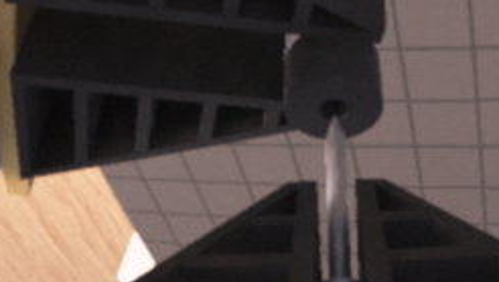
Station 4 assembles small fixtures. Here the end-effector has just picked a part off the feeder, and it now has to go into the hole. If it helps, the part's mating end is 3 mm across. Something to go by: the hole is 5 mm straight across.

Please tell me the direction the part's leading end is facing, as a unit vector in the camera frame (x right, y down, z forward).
[-0.06, -0.70, 0.71]

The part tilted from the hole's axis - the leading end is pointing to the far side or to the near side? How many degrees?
far side, 0.8 deg

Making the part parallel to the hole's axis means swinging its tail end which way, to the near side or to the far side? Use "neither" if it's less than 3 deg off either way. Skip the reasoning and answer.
neither

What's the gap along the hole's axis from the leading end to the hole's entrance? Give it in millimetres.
8.5 mm

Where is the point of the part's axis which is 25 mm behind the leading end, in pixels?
(339, 257)

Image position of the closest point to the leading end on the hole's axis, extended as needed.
(335, 149)

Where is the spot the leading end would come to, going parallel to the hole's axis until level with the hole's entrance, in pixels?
(333, 77)

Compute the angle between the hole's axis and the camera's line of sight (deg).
49.0 deg

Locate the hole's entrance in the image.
(334, 110)

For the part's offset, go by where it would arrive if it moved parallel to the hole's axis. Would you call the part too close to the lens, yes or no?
Yes

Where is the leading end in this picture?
(334, 117)

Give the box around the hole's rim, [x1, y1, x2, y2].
[319, 100, 348, 119]

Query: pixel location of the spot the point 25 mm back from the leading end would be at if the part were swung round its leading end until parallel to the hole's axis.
(340, 258)

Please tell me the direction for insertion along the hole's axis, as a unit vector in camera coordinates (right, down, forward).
[-0.06, -0.71, 0.70]

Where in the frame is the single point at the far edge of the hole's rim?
(334, 119)
